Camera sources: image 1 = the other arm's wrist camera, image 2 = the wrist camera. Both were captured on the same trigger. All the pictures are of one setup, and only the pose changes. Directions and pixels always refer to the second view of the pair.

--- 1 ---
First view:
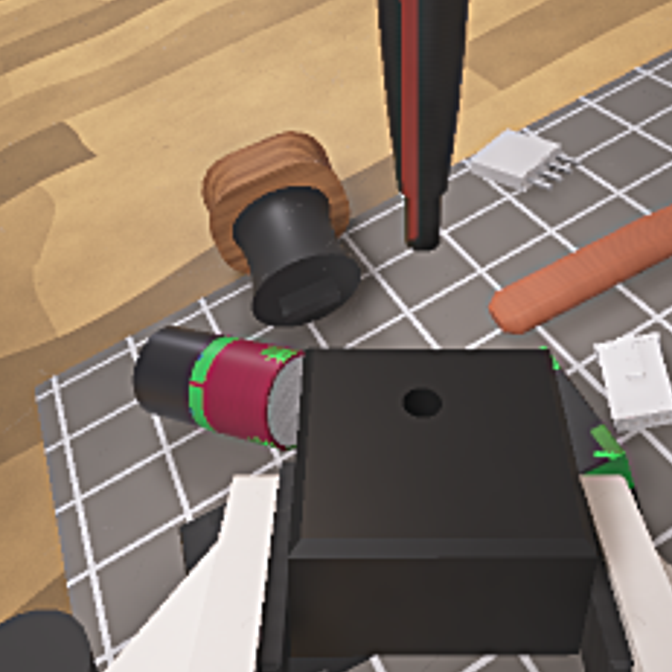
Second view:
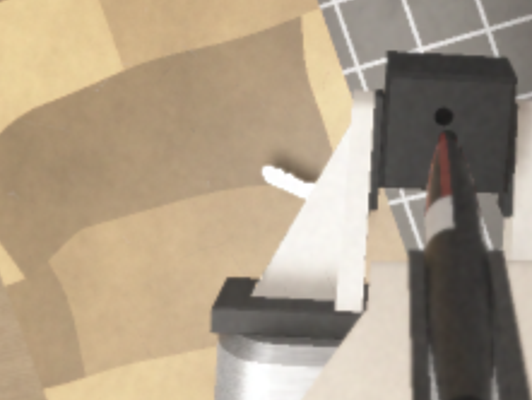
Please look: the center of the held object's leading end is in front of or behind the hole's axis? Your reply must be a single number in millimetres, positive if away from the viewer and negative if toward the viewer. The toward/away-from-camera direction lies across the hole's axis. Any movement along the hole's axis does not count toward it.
-3
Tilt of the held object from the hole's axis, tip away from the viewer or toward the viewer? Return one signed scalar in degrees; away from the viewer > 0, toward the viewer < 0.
2
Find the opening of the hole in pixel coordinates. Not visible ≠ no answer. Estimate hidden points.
(443,116)

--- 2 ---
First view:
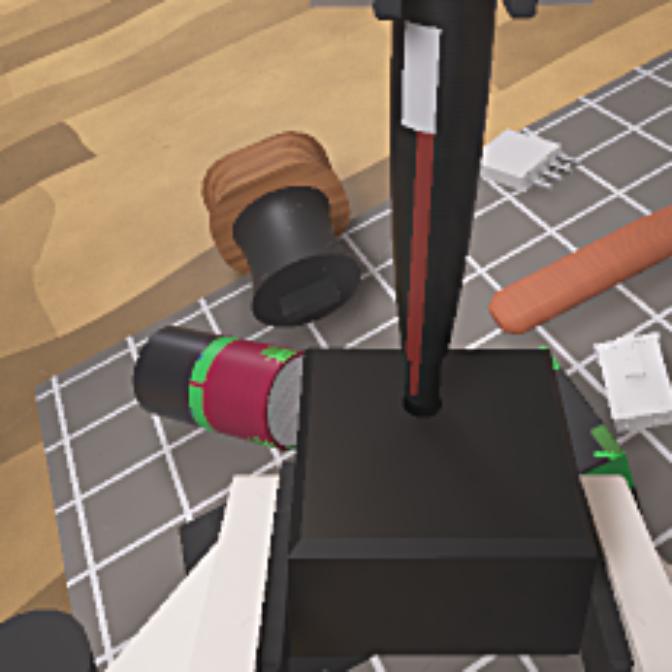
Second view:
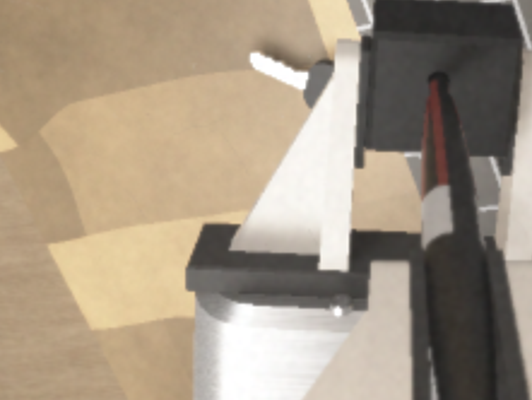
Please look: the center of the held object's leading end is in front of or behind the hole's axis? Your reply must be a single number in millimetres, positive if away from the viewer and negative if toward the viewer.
0
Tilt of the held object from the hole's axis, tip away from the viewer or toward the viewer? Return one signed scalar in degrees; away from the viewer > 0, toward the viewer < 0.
0
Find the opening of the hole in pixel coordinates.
(438,80)

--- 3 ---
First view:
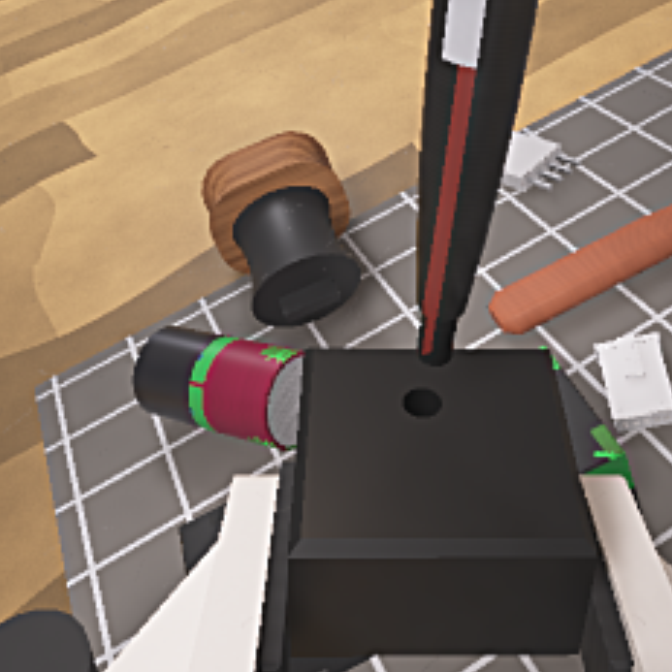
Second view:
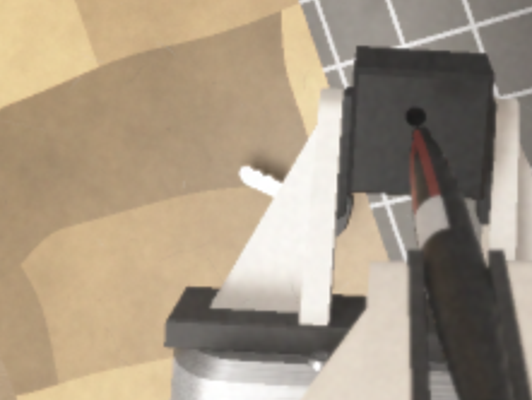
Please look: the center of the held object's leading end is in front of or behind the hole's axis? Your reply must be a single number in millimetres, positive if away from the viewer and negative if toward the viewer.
1
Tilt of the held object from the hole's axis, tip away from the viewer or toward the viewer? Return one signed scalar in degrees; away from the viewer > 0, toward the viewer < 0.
0
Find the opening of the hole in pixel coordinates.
(415,116)

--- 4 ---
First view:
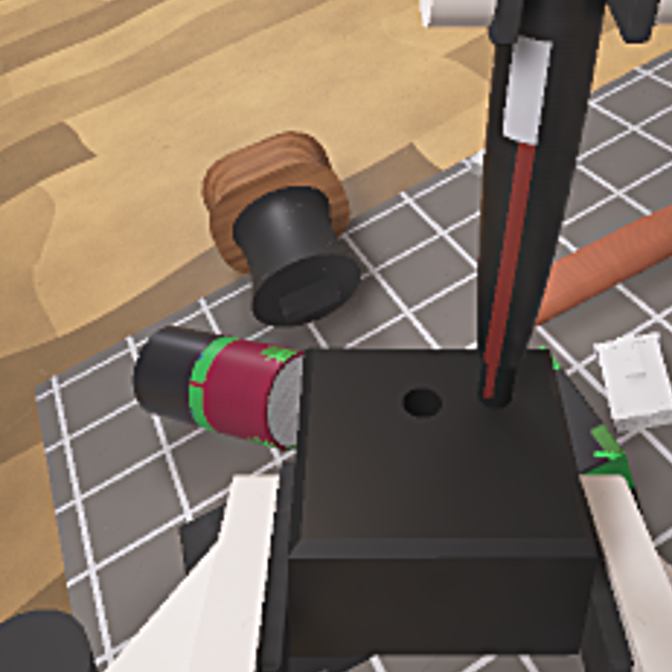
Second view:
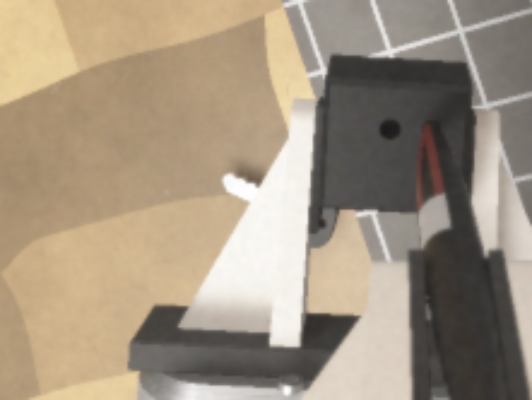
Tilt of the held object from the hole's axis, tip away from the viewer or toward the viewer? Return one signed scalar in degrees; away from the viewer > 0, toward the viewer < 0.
-1
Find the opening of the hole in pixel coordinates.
(390,129)
